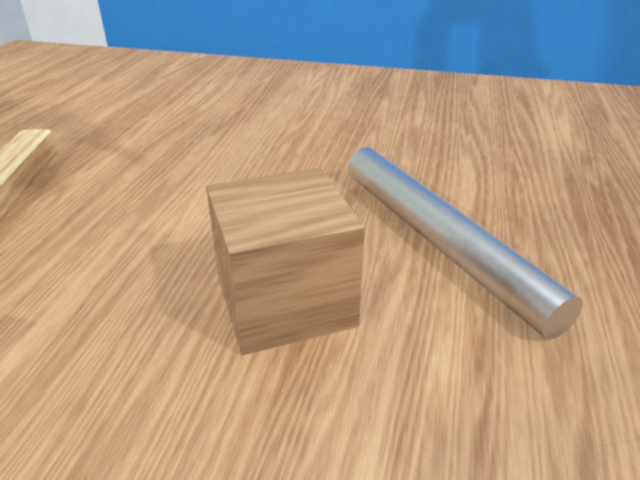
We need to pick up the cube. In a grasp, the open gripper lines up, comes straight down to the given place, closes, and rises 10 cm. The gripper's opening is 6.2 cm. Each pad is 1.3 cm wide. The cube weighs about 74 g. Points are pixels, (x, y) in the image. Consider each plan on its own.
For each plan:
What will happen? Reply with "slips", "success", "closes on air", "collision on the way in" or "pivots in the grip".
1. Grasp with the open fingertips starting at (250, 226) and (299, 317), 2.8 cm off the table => collision on the way in
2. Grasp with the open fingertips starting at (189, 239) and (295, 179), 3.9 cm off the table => slips
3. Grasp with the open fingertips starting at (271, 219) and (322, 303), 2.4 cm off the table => success
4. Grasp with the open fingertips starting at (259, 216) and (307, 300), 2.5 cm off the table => success
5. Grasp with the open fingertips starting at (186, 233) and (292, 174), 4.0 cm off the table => slips
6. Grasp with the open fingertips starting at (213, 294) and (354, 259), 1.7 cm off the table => success
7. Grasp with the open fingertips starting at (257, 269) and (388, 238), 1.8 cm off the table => collision on the way in
